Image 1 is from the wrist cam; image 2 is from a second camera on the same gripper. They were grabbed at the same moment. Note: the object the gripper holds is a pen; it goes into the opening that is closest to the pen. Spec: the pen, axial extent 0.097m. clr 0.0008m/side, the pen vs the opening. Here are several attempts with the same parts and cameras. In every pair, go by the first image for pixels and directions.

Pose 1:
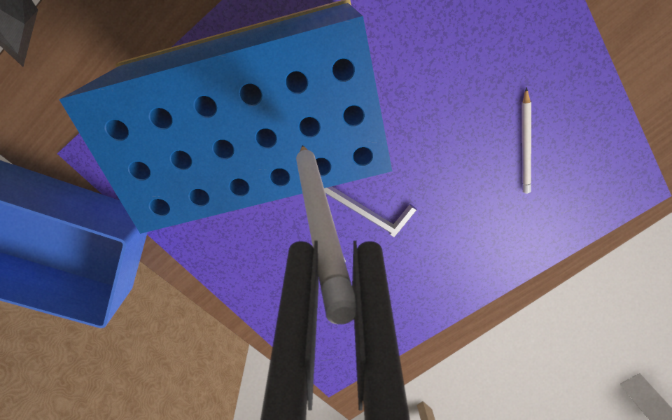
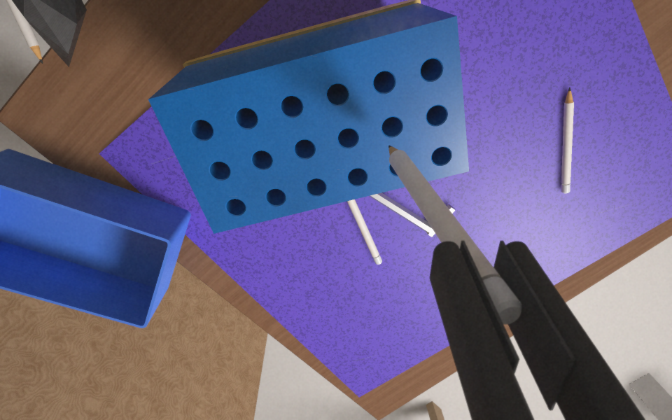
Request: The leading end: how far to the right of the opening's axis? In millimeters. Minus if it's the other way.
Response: -3.0
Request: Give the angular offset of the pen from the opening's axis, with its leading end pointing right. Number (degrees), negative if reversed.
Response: -5
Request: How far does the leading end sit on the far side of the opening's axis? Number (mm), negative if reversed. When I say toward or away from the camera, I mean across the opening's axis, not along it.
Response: 4.1
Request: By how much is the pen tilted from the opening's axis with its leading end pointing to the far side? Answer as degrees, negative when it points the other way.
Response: 0
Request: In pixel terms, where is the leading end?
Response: (302,146)
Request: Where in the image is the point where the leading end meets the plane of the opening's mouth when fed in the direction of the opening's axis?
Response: (302,135)
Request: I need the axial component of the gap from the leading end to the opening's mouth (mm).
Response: 11.8 mm

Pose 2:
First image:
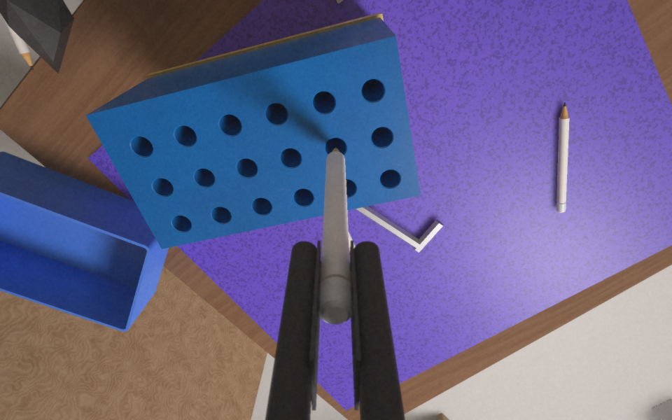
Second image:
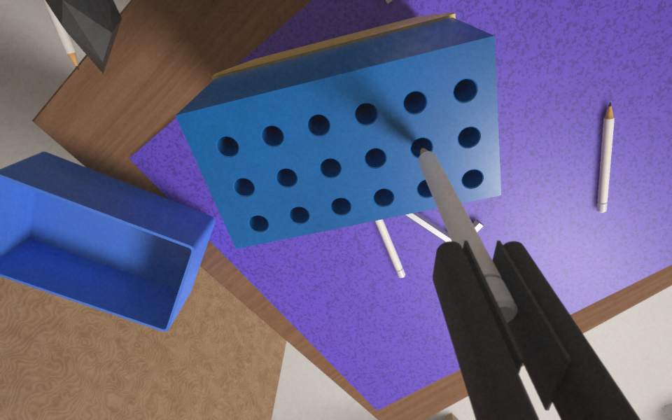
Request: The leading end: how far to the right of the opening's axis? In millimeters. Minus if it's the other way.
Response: 0.0
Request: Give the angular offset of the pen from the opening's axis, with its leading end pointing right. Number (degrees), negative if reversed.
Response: 0
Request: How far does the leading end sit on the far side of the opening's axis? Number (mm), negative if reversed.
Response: -0.2
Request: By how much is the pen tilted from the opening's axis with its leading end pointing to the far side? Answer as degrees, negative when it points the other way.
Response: 0
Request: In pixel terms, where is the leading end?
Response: (335,147)
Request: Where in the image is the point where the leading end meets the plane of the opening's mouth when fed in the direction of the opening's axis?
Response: (335,147)
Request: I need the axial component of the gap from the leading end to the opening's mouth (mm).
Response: 0.2 mm
